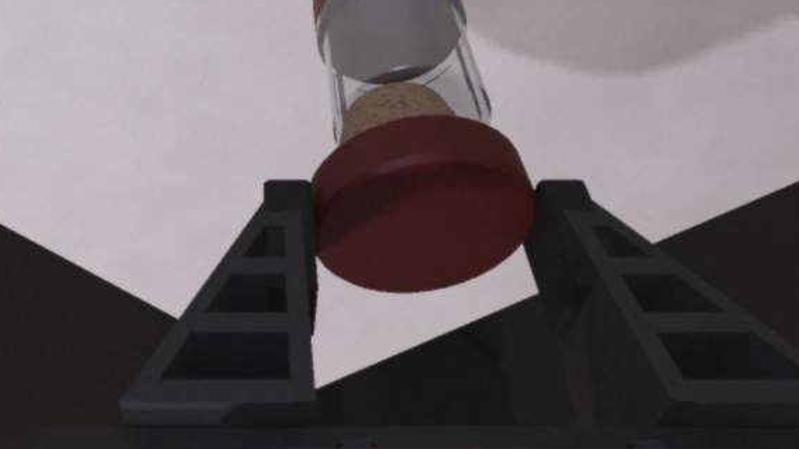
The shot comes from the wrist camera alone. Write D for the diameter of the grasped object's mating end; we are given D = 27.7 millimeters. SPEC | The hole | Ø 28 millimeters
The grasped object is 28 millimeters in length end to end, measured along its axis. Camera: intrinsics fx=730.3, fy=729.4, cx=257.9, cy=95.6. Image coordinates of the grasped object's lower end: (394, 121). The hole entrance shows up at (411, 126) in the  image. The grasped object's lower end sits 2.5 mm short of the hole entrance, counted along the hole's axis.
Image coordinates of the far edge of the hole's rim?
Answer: (420, 170)
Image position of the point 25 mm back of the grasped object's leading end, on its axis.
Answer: (421, 221)
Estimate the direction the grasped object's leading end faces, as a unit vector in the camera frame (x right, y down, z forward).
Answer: [-0.05, -0.67, 0.74]
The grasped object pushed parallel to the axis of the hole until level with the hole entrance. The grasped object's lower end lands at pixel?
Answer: (392, 112)
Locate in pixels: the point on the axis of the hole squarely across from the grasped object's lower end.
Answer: (413, 134)
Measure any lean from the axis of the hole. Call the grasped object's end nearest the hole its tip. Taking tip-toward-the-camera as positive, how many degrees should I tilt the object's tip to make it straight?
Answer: -2 degrees
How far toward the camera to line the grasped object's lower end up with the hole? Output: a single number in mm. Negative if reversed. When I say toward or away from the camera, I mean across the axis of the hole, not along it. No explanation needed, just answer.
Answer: -4.8
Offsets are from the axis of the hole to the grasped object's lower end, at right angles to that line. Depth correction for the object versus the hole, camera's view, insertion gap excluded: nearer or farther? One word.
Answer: farther
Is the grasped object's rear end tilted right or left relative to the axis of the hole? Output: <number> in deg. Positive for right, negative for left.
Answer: 3
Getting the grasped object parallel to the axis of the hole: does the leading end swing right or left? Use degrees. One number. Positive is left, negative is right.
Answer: -3
